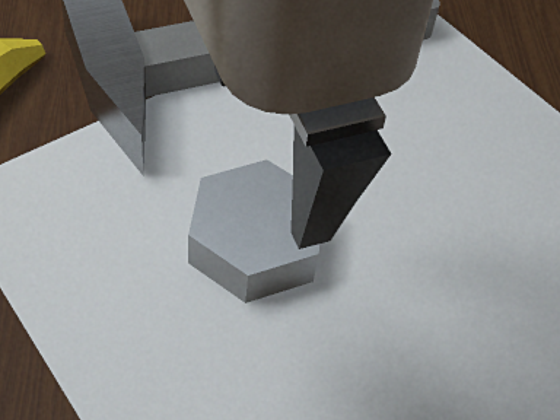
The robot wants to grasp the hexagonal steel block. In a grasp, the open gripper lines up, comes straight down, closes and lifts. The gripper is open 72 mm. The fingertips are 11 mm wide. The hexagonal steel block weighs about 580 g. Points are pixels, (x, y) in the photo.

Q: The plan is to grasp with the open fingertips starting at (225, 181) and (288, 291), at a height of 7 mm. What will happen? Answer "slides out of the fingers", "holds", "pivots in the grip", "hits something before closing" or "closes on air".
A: holds
